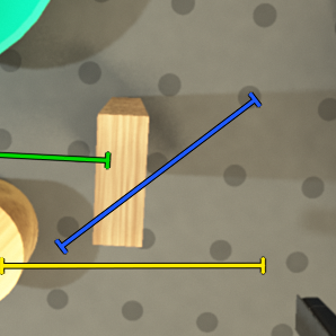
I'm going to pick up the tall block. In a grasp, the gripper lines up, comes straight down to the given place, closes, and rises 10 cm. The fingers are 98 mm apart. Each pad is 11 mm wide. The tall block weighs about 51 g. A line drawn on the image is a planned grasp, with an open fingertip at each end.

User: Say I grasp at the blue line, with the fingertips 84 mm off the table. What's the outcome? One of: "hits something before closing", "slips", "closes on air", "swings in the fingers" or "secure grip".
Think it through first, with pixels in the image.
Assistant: Open fingertips: (61, 246) and (254, 99)
Way in: clear.
The fingers overlap it by 39 mm from their tips.
Width at the pads: 26 mm
Once gripped, the pads press on it head-on.
Weight: about 51 g
Center of mass: (123, 152), 16 mm horizontally from the middle of where it's gripped
The pads can hold that.
Answer: secure grip
